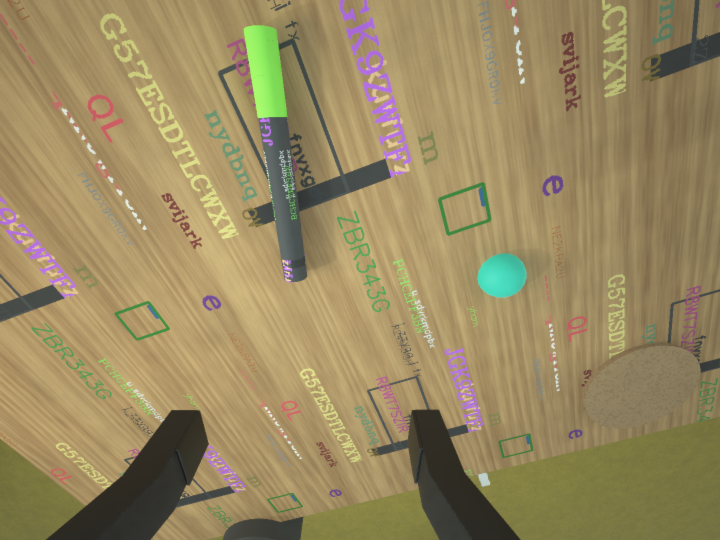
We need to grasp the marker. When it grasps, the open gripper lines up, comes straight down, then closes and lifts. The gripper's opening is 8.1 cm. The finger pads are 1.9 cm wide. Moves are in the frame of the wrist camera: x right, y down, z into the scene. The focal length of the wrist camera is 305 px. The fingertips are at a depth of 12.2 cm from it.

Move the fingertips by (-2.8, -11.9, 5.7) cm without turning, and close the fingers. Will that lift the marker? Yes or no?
No
